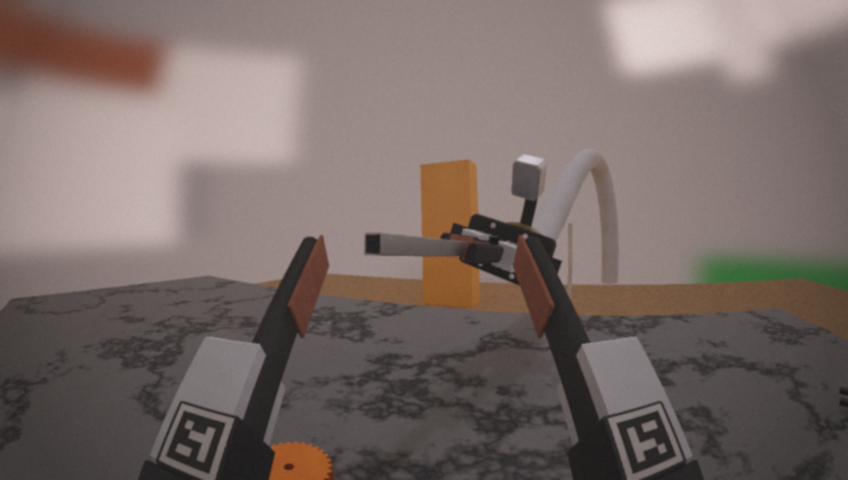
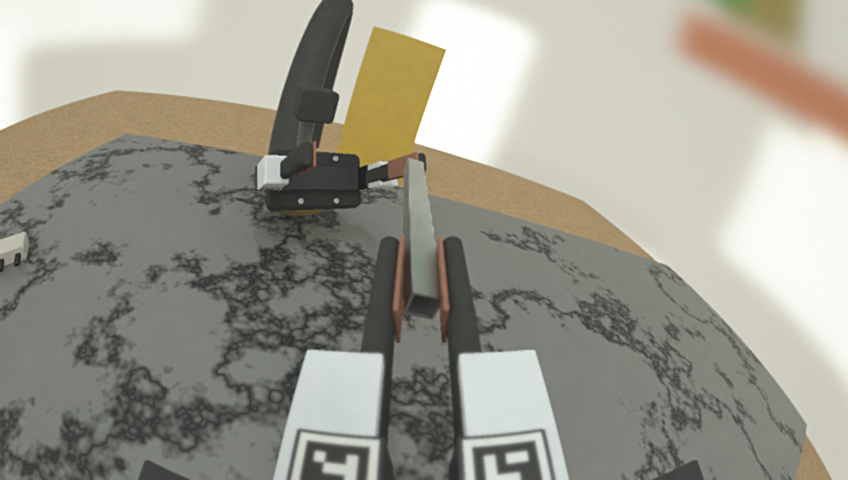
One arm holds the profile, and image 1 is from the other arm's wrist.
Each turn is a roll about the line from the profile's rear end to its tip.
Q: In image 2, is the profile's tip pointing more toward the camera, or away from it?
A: Away

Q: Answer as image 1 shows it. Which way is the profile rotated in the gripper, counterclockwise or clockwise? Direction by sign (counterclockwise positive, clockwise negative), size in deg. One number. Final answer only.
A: 19

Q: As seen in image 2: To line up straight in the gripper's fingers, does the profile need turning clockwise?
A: No

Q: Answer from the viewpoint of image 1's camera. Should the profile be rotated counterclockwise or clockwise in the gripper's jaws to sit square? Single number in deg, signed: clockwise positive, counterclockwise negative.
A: 19

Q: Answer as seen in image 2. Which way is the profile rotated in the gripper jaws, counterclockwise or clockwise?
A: Clockwise
